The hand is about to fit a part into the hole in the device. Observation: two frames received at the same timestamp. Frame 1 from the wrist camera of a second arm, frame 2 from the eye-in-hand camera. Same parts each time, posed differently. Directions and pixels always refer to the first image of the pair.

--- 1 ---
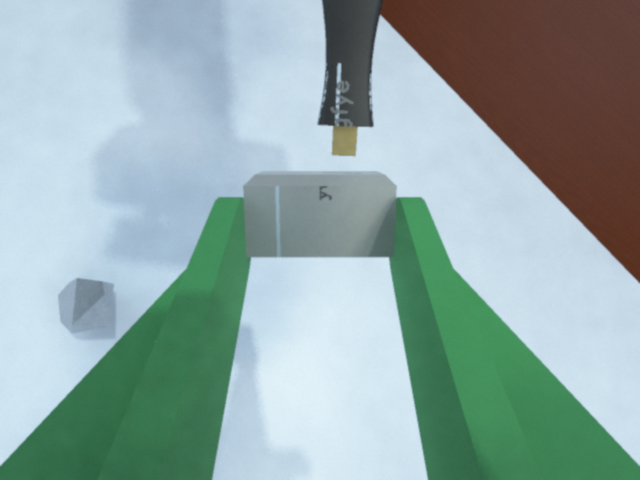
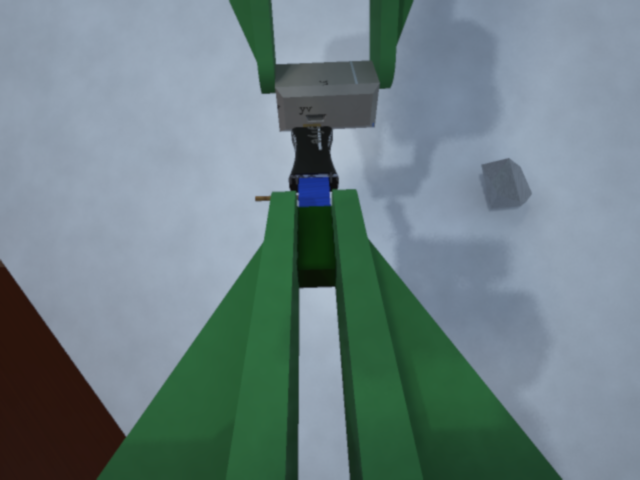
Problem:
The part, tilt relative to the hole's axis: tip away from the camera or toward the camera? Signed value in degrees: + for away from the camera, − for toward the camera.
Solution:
7

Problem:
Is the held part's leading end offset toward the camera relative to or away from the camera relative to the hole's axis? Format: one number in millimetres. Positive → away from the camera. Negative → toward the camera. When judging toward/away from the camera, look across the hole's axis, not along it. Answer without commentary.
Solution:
0.4

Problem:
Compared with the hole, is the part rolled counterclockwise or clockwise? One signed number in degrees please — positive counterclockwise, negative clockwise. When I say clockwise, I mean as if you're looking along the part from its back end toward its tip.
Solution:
0
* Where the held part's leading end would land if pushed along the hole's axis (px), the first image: (343, 172)
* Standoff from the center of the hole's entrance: 3.4 mm

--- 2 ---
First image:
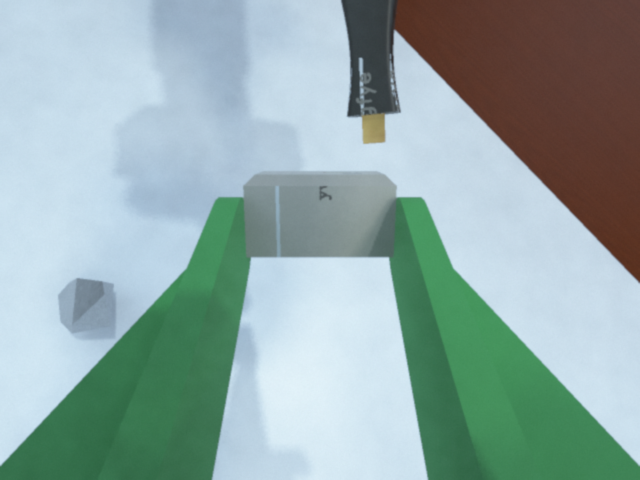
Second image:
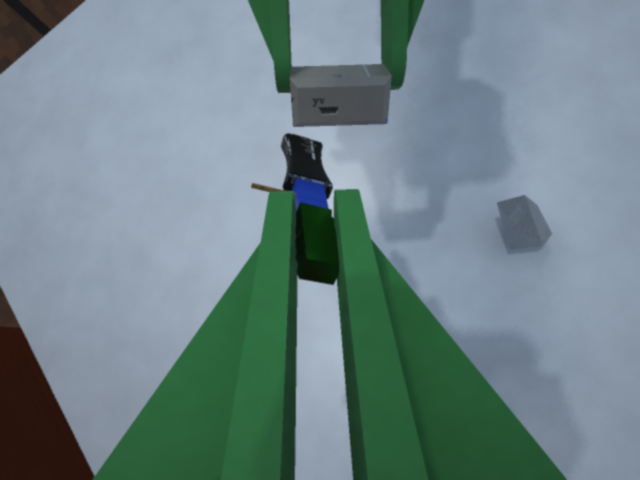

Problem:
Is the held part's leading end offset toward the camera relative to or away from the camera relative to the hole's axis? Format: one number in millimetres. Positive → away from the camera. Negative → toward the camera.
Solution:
6.3

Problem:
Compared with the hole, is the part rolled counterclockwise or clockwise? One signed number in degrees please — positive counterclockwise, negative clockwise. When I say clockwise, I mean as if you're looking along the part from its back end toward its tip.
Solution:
-20
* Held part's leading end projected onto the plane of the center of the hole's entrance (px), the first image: (373, 170)
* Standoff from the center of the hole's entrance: 5.9 mm

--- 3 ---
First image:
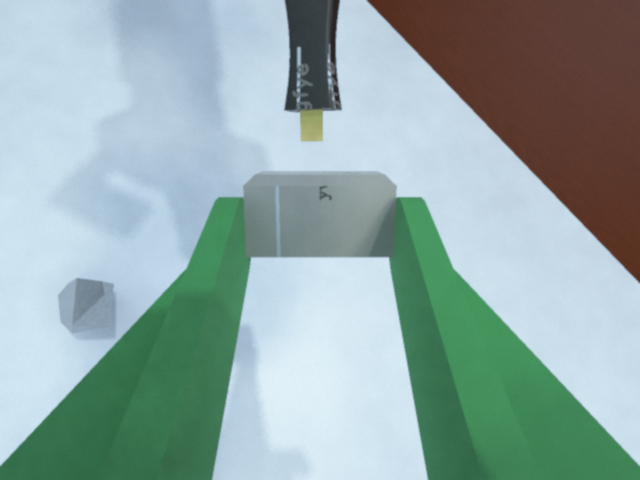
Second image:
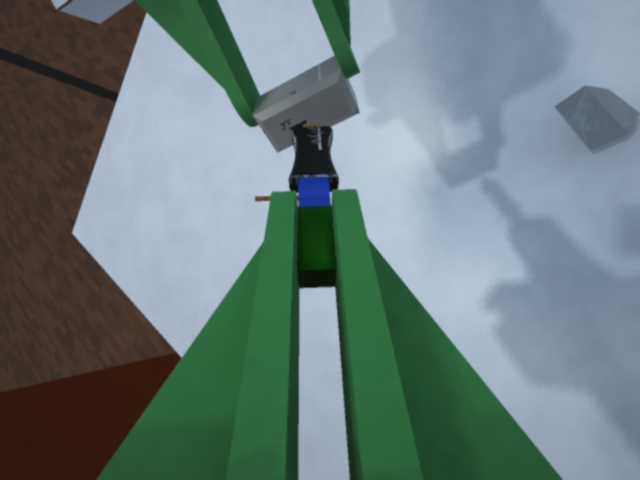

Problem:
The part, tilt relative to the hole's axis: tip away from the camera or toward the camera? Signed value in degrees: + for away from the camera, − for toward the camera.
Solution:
0

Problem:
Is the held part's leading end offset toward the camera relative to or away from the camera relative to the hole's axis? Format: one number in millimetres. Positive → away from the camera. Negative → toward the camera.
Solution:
-1.4

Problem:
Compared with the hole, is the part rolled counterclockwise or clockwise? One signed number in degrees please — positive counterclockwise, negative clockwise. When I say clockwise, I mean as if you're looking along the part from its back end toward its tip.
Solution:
-26
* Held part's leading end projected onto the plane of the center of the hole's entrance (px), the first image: (313, 172)
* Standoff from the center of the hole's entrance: 6.2 mm

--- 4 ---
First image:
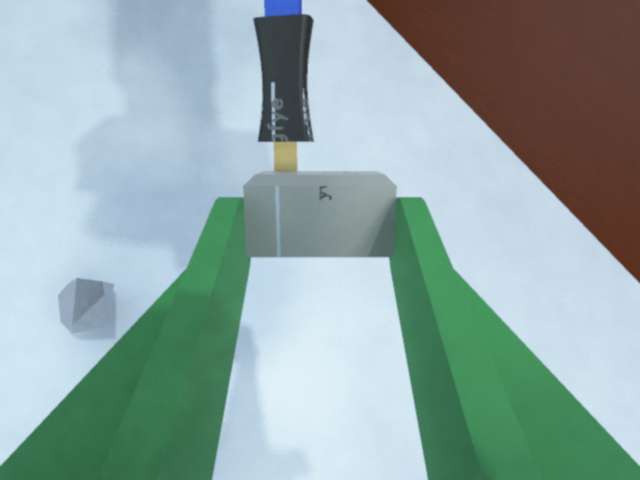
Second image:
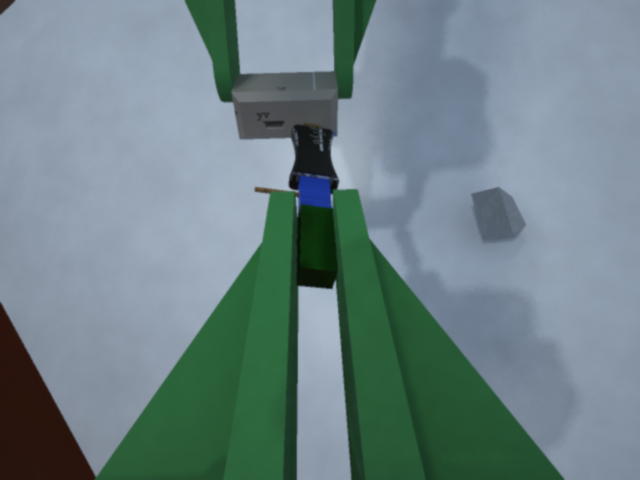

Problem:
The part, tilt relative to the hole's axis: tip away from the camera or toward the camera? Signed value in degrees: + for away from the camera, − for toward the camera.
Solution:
0

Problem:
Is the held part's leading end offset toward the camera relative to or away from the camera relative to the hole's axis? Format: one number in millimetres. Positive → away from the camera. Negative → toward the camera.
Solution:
0.8

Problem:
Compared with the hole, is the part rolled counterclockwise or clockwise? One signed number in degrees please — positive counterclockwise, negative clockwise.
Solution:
-11
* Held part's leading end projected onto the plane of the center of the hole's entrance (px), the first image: (286, 172)
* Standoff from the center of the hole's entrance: 0.2 mm

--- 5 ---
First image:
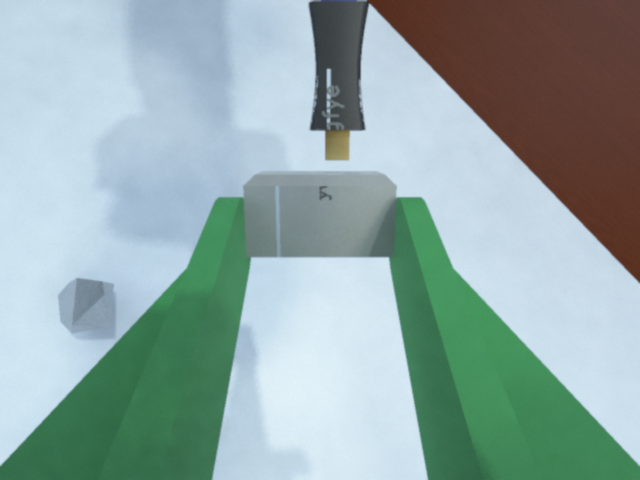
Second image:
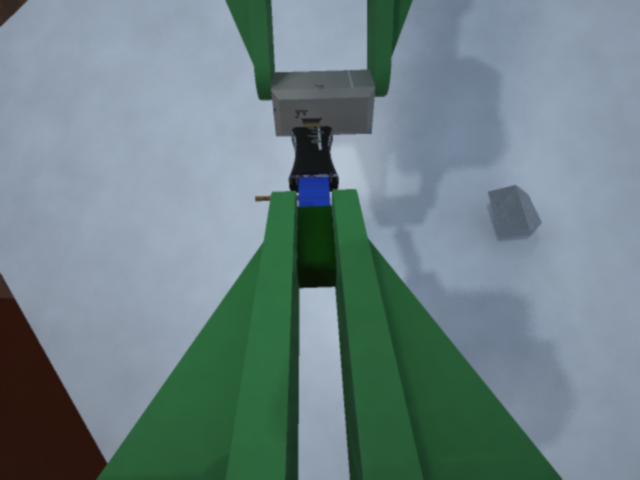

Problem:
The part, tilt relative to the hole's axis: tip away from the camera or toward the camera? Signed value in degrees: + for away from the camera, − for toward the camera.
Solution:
0

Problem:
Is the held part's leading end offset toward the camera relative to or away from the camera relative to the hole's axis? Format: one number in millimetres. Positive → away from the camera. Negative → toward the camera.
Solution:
0.0

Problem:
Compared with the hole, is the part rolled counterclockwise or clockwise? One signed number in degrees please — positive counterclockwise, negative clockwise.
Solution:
0
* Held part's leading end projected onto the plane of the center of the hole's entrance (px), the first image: (336, 172)
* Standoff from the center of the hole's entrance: 2.4 mm

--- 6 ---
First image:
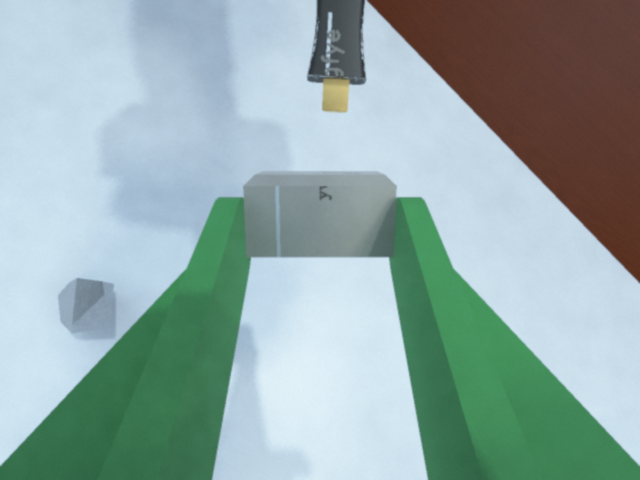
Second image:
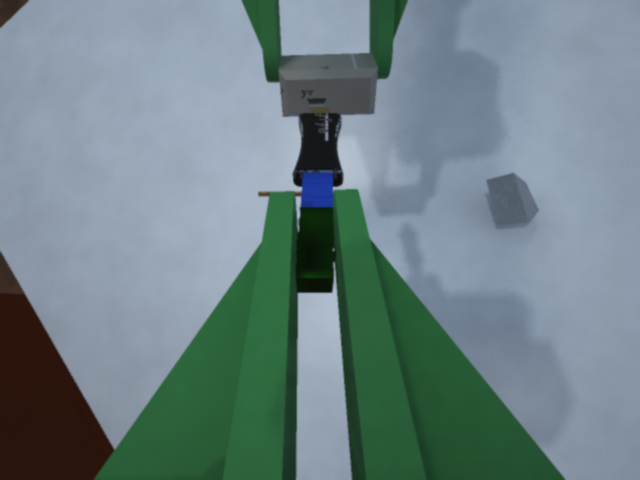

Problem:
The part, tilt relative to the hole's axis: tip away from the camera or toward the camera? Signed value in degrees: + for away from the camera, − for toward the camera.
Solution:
-7

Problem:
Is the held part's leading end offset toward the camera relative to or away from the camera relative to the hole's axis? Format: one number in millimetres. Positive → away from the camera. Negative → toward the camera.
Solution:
-2.6

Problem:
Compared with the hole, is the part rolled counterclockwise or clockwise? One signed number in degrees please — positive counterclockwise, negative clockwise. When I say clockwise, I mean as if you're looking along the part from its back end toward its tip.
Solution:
0
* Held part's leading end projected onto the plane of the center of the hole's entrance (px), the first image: (334, 172)
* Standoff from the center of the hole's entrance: 11.8 mm
